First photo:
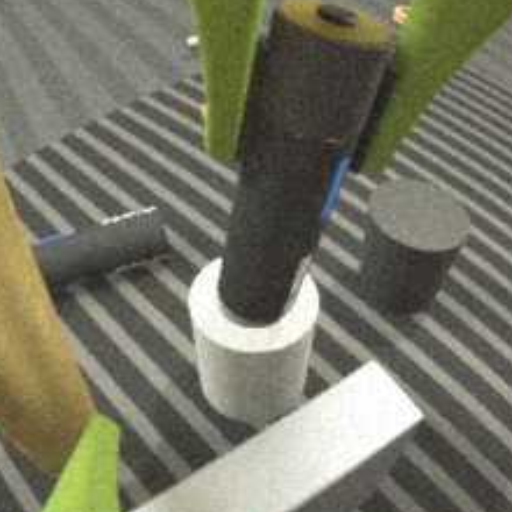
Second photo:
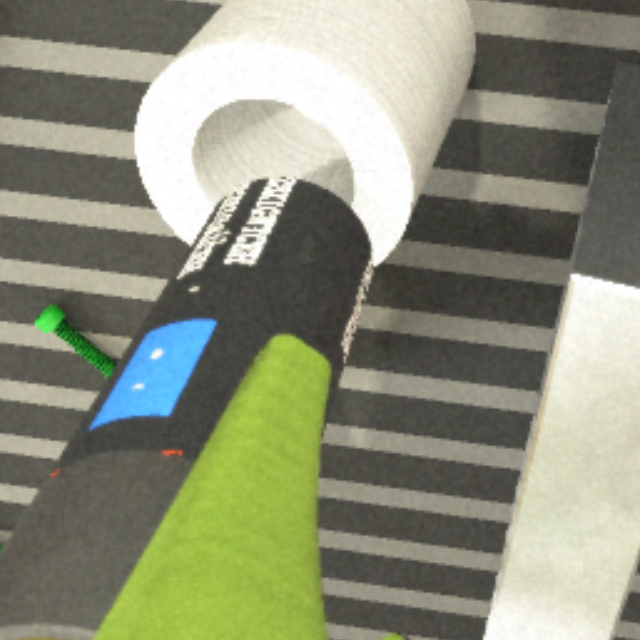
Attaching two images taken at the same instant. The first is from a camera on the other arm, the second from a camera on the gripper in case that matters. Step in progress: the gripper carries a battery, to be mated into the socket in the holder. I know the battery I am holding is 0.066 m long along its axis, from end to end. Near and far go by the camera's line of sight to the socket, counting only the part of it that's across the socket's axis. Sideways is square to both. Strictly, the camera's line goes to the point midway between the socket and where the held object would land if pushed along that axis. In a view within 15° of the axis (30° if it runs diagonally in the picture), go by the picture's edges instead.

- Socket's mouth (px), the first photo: (253, 297)
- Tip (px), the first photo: (256, 291)
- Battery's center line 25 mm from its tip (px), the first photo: (280, 209)
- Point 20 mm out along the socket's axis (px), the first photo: (254, 240)
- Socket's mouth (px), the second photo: (273, 173)
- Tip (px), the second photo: (289, 254)
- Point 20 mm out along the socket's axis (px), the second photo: (208, 275)
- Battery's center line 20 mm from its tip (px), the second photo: (244, 351)
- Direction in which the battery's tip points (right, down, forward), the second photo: [0.01, -0.46, 0.89]
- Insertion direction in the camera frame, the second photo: [0.13, -0.56, 0.82]
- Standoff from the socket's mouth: 9.8 mm
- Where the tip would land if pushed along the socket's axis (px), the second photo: (315, 205)
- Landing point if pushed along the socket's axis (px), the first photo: (255, 317)

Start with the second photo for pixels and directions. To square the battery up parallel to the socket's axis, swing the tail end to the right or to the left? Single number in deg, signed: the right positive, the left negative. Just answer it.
-2

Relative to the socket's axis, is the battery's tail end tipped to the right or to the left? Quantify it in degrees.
Right, 2 deg

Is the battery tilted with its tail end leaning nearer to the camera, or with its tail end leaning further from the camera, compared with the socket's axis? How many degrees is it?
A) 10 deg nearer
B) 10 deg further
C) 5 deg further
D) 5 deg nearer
A

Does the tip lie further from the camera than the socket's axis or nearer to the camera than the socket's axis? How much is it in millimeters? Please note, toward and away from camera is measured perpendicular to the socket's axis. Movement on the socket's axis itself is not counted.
Further, 1.0 mm

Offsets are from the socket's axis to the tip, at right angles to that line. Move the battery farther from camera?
No

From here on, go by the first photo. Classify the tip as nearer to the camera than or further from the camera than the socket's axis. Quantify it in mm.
Nearer, 5.9 mm

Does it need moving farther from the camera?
Yes.
